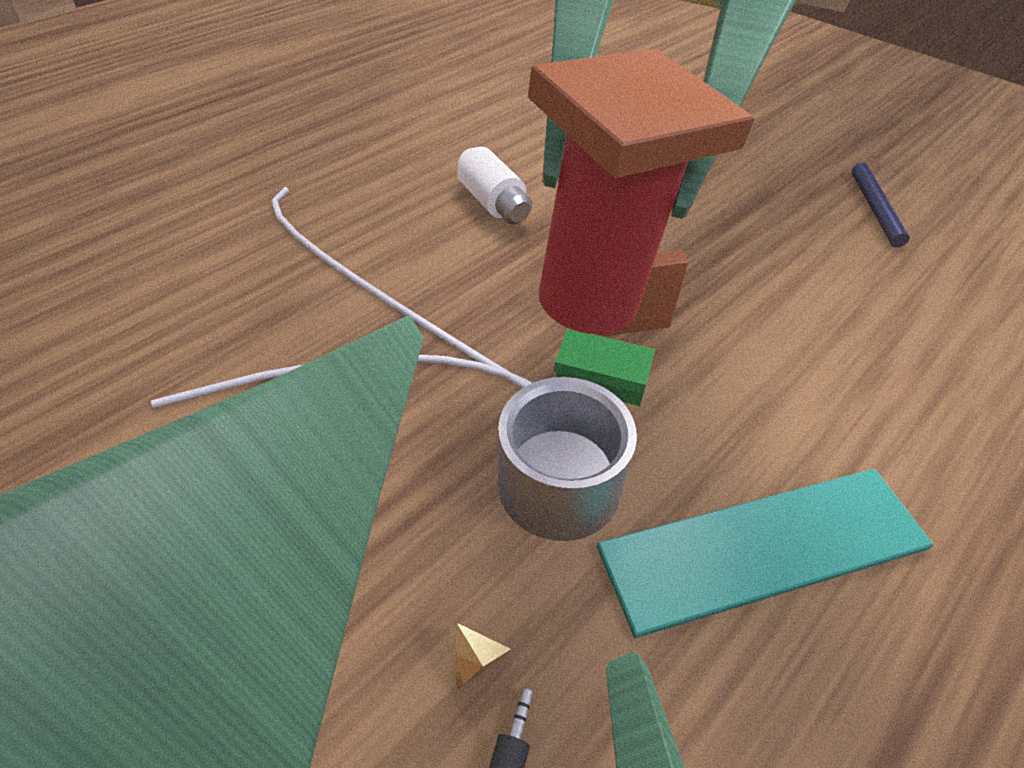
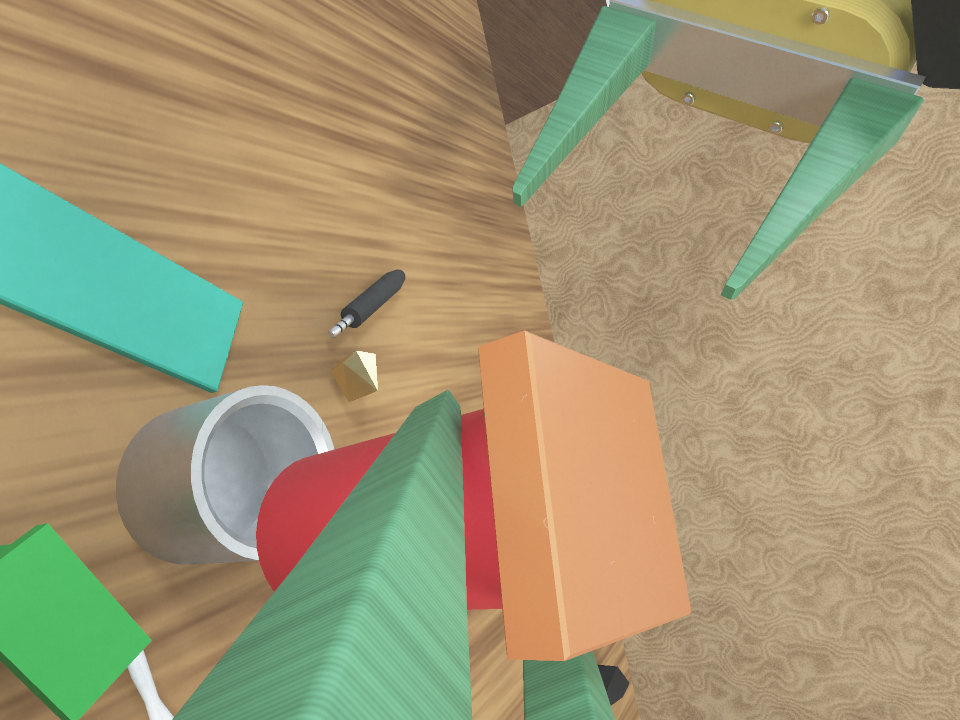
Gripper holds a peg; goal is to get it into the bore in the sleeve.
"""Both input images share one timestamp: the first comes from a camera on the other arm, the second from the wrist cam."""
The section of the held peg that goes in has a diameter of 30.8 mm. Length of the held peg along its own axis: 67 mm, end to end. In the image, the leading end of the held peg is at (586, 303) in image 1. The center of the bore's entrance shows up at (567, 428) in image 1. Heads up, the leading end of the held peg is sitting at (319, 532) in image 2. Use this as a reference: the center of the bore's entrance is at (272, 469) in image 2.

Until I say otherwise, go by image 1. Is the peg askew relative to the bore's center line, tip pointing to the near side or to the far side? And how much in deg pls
Near side, 1°
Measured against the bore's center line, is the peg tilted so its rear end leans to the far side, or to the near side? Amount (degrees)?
Far side, 1°
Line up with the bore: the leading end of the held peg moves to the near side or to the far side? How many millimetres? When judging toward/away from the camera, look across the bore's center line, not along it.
Near side, 23 mm
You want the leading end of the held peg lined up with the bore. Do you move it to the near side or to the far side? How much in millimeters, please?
Near side, 23 mm
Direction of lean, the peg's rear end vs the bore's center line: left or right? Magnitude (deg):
Right, 5°
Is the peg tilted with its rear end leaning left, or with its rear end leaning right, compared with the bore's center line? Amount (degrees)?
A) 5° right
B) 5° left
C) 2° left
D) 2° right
A
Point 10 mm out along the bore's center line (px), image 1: (570, 409)
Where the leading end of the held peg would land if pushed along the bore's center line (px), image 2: (217, 541)
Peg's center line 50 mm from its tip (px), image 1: (624, 156)
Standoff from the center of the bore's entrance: 35 mm
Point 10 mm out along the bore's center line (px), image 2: (298, 465)
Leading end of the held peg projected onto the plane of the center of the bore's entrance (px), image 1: (576, 377)
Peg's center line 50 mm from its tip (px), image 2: (520, 501)
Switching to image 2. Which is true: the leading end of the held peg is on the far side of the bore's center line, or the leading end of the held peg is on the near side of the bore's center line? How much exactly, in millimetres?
Near side, 17 mm
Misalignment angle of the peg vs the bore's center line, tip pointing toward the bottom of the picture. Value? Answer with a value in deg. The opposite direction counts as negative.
3
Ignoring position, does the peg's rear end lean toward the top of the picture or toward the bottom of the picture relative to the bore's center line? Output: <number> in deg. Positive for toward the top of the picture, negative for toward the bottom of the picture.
3
